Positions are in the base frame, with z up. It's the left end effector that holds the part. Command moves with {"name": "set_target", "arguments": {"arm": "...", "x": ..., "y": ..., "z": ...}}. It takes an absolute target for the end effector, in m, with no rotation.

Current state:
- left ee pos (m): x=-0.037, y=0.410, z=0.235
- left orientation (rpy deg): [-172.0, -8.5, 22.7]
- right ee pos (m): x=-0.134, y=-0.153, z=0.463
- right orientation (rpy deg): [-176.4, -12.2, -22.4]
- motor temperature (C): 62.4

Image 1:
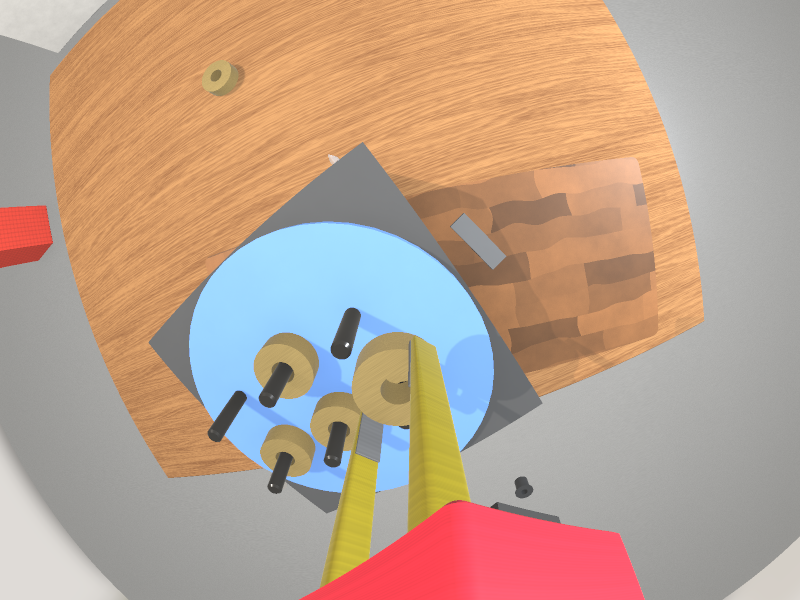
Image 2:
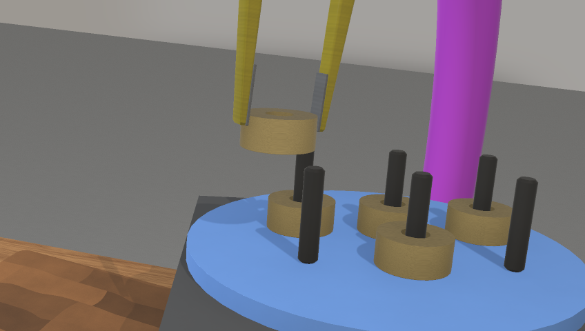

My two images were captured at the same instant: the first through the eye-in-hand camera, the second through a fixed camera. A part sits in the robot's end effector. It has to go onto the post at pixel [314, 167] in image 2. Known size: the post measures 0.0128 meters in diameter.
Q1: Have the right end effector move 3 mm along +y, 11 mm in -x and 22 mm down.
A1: {"name": "set_target", "arguments": {"arm": "right", "x": -0.145, "y": -0.150, "z": 0.441}}
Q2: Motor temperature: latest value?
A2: 62.4 C
